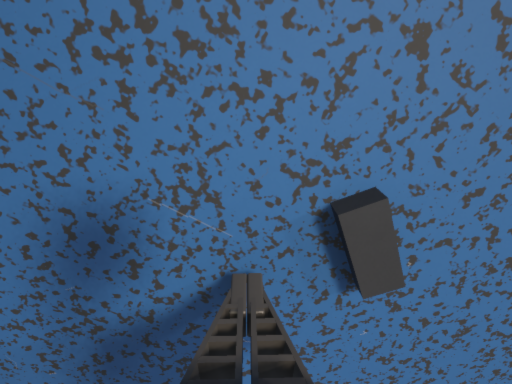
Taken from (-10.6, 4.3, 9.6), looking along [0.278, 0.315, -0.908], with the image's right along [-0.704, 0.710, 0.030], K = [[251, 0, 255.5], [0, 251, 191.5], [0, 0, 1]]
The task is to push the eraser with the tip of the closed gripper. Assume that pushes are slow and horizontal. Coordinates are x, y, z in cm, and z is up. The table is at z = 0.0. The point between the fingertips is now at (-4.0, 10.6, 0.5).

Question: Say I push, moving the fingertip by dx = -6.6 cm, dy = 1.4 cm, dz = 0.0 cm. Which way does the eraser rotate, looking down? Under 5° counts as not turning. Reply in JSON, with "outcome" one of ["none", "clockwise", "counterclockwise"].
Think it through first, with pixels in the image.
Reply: The push goes from (246, 285) to (380, 216).
In the image, it goes mostly right.
The center of mass is at (368, 246).
The push's line passes above the center of mass.
Pushing right, above the center of mass, turns it clockwise.
Answer: {"outcome": "clockwise"}

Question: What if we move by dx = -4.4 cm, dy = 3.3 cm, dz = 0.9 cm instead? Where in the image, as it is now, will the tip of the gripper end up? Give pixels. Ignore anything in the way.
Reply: (372, 284)
